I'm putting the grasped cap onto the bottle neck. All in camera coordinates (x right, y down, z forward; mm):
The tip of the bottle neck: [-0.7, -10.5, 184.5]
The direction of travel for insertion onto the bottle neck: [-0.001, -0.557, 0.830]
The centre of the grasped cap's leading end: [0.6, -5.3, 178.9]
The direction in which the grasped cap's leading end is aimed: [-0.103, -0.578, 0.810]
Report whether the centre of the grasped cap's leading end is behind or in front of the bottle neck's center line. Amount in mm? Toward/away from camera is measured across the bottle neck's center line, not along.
Behind, 1.2 mm
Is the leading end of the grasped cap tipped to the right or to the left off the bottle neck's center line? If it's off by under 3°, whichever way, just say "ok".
Left
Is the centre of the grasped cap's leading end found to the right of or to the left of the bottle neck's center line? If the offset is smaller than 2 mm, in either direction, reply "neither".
neither
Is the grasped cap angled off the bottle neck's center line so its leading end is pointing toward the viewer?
Yes
